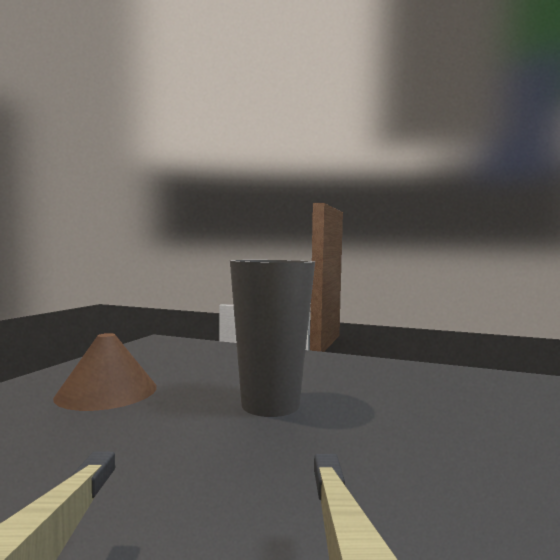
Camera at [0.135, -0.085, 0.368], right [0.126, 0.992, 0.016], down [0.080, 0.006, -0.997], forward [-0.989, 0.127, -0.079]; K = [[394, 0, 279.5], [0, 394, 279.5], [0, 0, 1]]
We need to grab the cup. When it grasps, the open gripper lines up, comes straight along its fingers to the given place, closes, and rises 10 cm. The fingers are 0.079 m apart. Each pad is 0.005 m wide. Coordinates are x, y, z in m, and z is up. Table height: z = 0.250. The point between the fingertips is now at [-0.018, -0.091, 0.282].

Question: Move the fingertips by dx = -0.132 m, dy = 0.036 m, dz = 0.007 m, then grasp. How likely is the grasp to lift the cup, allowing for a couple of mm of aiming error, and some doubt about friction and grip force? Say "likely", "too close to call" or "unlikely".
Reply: likely

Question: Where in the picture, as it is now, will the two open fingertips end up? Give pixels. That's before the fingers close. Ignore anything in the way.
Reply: [216, 353] and [323, 355]

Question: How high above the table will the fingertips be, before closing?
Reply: 0.039 m

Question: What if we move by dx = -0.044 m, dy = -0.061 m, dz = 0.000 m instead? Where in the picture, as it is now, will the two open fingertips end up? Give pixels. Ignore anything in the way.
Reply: [11, 419] and [173, 420]
